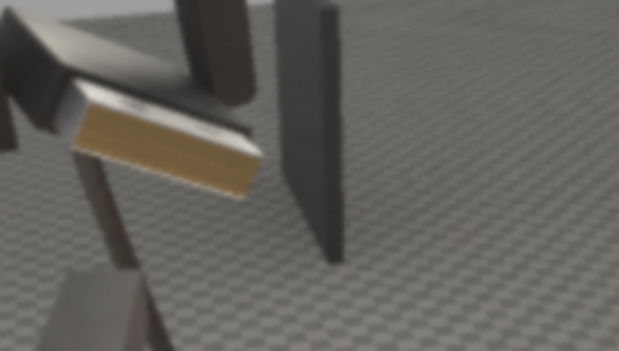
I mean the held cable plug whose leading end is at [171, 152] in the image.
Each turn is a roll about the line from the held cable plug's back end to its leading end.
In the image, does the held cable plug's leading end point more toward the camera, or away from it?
toward
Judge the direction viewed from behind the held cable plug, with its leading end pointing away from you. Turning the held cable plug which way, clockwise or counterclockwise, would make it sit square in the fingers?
clockwise
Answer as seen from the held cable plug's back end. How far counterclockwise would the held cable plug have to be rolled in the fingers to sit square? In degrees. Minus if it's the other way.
-28
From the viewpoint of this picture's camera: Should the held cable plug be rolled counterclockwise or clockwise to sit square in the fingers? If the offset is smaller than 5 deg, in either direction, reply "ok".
counterclockwise
